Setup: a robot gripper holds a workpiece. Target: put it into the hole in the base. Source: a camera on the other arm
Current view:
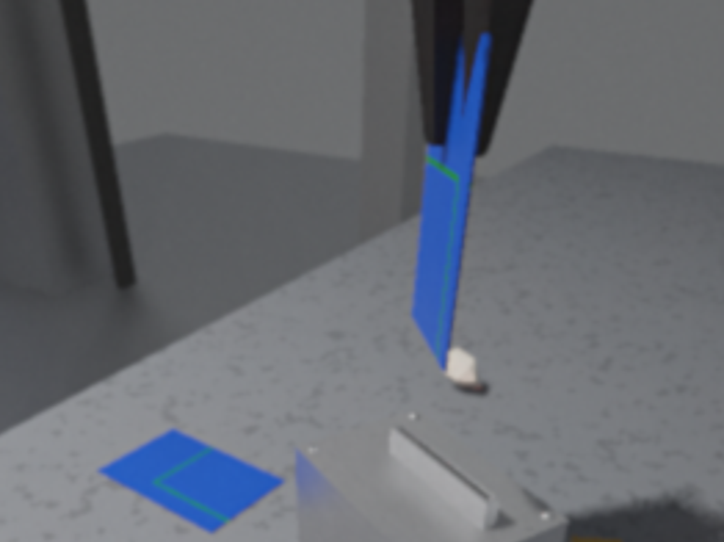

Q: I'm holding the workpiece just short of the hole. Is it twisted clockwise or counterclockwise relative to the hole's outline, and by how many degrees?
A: Clockwise, 25.2 degrees.
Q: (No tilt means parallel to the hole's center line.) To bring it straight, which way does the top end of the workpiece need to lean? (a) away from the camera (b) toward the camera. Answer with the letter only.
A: b
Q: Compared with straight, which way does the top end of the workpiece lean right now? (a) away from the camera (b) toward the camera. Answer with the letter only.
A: a
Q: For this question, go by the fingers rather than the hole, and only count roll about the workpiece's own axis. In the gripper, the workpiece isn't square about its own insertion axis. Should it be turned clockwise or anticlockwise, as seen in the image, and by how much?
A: anticlockwise, 25.3°
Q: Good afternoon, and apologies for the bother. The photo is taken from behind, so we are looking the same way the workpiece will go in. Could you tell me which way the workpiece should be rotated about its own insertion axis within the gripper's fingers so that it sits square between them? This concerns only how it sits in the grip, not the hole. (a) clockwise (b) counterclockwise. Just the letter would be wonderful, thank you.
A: b
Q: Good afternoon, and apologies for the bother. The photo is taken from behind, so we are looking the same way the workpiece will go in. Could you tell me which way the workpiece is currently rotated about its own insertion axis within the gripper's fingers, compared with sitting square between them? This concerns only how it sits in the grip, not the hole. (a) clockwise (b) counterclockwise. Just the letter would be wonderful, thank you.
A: a
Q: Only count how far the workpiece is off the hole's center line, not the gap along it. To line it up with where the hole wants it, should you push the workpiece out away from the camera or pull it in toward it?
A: Pull in
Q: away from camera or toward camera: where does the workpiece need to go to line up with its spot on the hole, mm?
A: toward camera, 4.7 mm
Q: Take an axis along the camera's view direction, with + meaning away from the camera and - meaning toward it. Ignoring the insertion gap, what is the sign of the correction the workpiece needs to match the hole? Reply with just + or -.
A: -
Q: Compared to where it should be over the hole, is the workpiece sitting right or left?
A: left
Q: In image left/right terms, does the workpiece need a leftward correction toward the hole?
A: No
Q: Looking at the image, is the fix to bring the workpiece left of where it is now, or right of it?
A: The fix is to bring it right.
